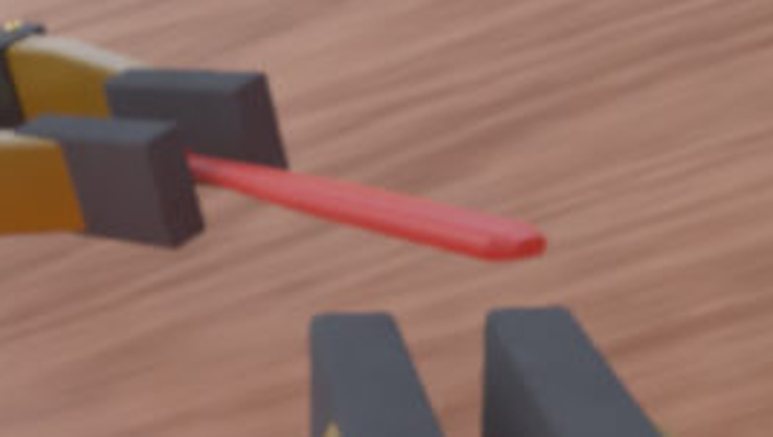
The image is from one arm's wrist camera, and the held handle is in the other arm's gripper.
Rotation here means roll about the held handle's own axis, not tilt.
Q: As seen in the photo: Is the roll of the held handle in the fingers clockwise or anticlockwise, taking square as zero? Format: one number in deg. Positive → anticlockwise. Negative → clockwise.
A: -19
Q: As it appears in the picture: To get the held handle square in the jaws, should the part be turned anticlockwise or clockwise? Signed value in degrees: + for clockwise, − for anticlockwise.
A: -19
